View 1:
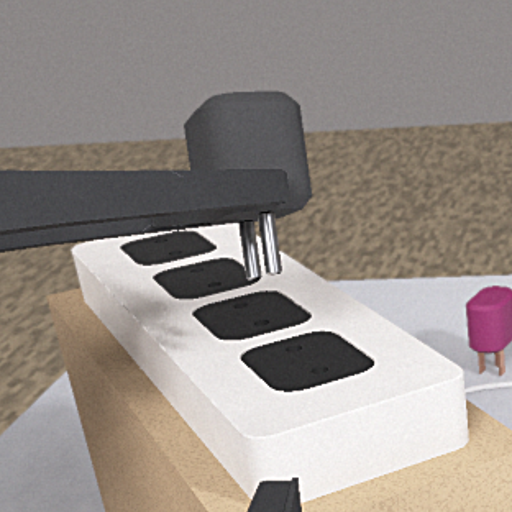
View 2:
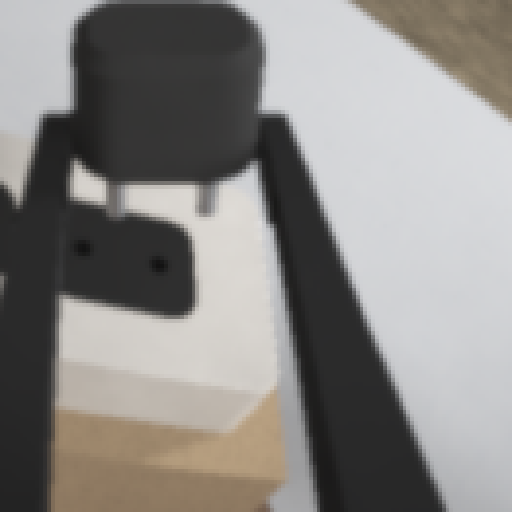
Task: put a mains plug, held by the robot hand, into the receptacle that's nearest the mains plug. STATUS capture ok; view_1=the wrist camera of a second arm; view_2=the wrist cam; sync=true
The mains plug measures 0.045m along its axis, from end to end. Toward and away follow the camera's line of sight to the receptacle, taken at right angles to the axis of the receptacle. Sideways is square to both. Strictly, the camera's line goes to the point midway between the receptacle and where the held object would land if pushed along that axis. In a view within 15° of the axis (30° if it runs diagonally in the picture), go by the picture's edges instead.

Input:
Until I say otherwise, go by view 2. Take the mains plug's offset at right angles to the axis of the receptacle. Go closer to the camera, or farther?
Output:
Farther.
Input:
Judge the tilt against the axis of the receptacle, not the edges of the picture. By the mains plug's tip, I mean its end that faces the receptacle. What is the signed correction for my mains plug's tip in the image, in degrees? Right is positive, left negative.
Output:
-20.6°
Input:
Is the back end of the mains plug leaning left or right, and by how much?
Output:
Left, 20.6°
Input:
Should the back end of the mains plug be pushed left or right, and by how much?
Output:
Right, 20.6°
